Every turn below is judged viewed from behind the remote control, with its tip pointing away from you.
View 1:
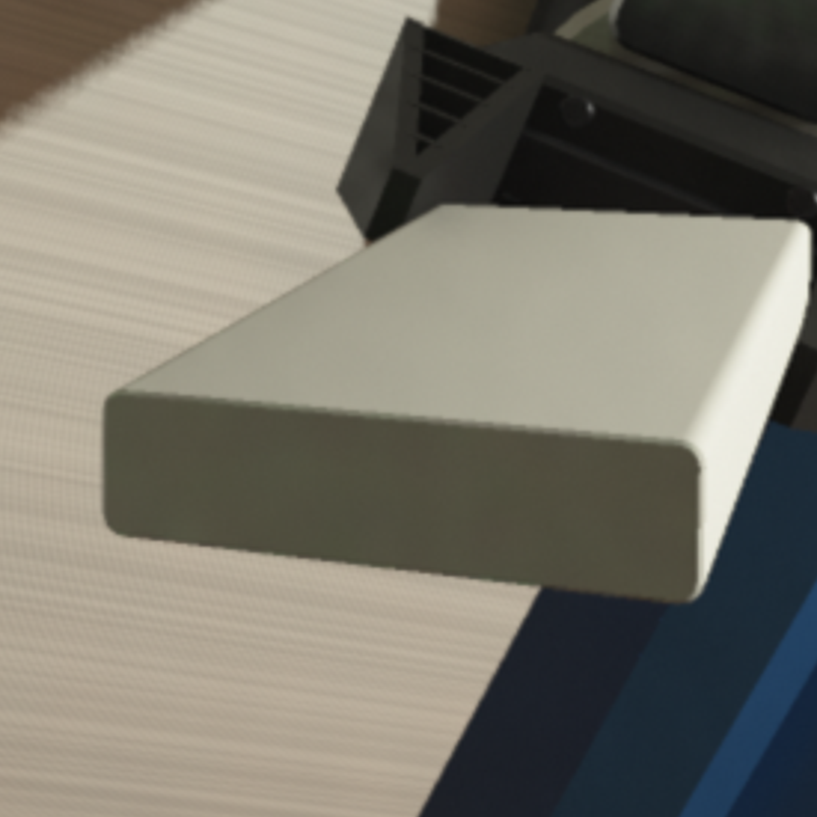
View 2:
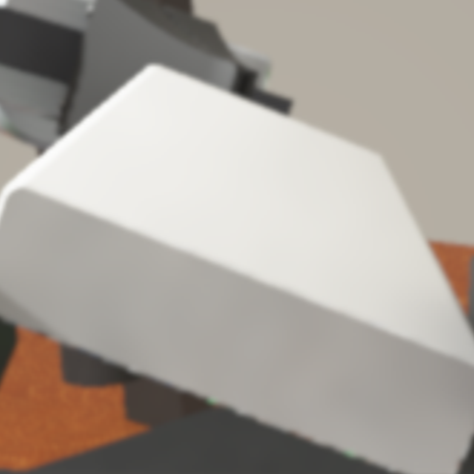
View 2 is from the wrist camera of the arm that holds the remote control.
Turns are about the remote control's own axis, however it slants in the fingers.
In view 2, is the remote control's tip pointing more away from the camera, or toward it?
Away

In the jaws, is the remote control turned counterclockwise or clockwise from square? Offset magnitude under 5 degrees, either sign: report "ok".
Clockwise

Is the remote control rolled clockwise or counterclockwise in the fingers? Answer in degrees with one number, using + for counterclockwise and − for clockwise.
-21

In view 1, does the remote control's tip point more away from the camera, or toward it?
Toward
